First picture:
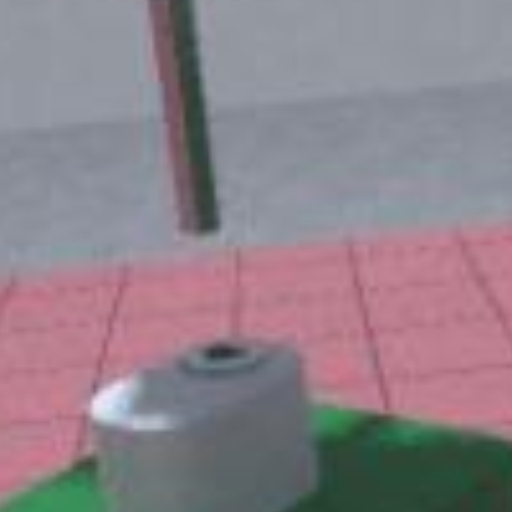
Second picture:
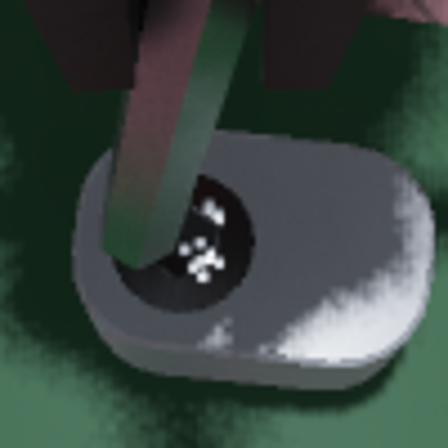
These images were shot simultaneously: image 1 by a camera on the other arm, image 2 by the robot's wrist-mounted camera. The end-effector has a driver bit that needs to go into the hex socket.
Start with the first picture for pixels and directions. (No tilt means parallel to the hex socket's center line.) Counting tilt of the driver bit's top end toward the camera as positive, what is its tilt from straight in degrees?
10°

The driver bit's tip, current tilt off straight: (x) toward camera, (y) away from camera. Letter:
y

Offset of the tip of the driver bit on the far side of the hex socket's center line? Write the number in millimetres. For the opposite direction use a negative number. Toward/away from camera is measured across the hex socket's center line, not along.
6.4

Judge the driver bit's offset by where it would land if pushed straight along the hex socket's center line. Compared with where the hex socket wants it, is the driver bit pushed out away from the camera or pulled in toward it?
Pushed out

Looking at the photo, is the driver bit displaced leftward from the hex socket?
Yes

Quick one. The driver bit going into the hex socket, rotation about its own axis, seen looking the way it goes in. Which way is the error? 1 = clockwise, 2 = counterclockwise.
2

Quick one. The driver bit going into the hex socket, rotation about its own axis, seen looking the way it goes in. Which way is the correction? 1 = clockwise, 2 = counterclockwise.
1

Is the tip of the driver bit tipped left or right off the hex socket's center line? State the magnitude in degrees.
1° left

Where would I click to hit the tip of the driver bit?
x=201, y=227

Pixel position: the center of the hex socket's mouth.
x=223, y=352

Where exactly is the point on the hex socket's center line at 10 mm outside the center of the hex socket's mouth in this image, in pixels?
x=217, y=308

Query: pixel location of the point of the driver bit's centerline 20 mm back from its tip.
x=189, y=138

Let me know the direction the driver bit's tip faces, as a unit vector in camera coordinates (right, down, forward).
[0.04, 0.86, 0.52]

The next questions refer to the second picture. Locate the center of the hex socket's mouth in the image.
x=182, y=240

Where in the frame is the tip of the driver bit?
x=137, y=233

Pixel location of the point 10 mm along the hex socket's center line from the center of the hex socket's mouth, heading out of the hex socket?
x=180, y=224

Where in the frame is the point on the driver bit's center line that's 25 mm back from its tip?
x=156, y=154

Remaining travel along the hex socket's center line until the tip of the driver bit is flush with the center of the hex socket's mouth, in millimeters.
26.0 mm

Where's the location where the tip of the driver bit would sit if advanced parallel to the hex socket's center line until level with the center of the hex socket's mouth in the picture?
x=147, y=274

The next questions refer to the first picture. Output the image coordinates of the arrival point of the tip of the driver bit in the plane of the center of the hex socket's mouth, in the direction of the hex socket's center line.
x=218, y=342
